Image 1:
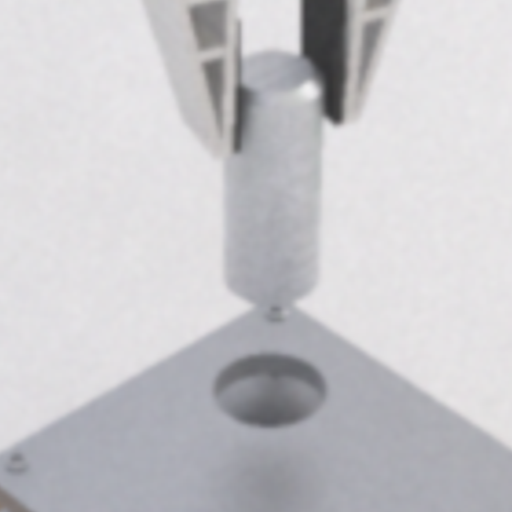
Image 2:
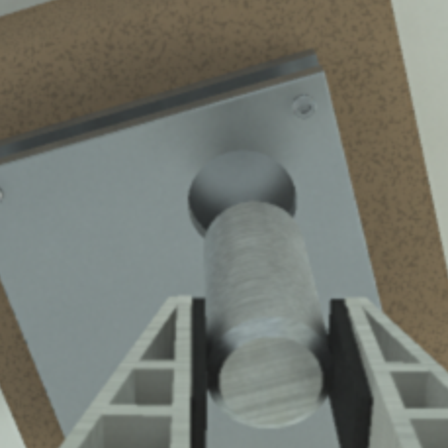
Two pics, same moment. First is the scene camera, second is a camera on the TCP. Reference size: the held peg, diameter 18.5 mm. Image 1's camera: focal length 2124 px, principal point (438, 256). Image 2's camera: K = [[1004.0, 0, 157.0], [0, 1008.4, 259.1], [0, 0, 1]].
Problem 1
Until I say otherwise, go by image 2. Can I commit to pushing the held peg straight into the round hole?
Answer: Yes. It's lined up and straight, so guide it straight in.
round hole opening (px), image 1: (270, 389)
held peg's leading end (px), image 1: (271, 284)
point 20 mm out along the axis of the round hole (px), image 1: (270, 311)
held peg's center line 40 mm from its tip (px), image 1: (272, 110)
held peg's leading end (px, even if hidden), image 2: (253, 244)
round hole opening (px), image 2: (242, 202)
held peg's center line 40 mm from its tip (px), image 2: (266, 351)
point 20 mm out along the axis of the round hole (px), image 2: (246, 241)
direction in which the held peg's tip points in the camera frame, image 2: [0.03, -0.41, 0.91]
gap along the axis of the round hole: 25.1 mm
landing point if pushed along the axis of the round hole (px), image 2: (246, 195)
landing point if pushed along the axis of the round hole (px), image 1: (270, 383)
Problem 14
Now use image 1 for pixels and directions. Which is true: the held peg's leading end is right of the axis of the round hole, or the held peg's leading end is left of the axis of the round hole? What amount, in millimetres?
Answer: right, 0.1 mm
